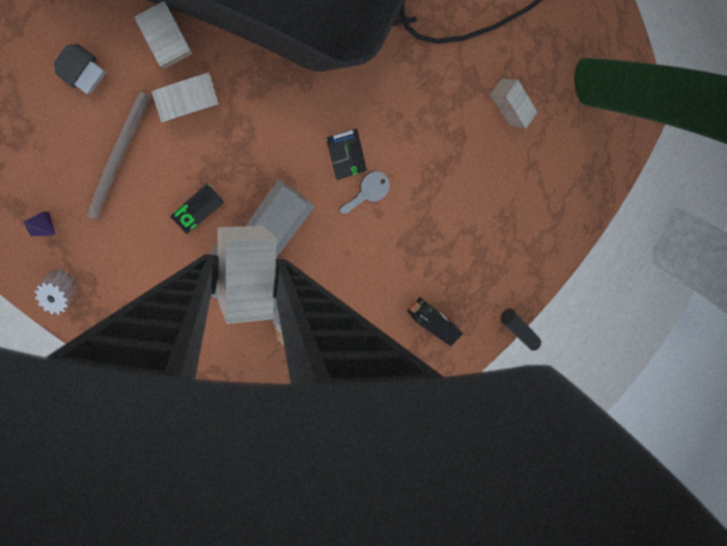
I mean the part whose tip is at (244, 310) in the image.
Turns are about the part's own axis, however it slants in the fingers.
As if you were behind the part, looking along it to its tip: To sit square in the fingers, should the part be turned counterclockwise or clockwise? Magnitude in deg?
Clockwise, 13 degrees
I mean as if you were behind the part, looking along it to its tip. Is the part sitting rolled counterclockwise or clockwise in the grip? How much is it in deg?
Counterclockwise, 13 degrees
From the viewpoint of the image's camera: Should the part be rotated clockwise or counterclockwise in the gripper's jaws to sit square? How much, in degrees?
Clockwise, 13 degrees
